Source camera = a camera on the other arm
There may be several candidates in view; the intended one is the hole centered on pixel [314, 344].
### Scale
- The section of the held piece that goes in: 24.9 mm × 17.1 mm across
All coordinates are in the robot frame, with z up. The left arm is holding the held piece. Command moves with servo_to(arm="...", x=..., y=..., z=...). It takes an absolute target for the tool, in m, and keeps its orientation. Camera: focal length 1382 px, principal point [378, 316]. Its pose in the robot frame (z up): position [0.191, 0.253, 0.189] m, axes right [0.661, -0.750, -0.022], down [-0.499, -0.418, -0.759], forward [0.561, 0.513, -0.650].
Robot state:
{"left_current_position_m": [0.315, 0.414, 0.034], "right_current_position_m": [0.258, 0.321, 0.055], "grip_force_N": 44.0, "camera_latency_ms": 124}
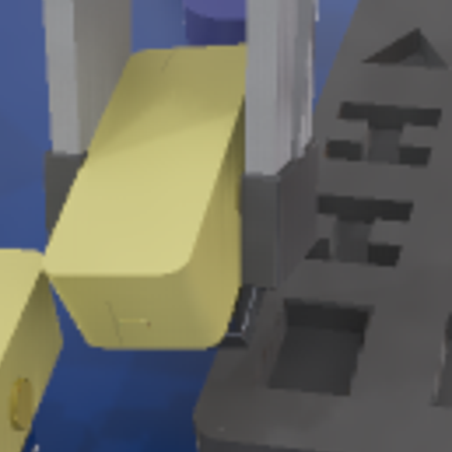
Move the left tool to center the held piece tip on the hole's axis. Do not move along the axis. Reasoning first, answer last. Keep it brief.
Now at [0.315, 0.414, 0.034]
Move by [0.011, -0.014, 0.000]
x: 0.315 + 0.011 = 0.326
y: 0.414 - 0.014 = 0.400
z: 0.034 + 0.000 = 0.034
Final answer: servo_to(arm="left", x=0.326, y=0.400, z=0.034)
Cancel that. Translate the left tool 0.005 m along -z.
servo_to(arm="left", x=0.315, y=0.414, z=0.029)
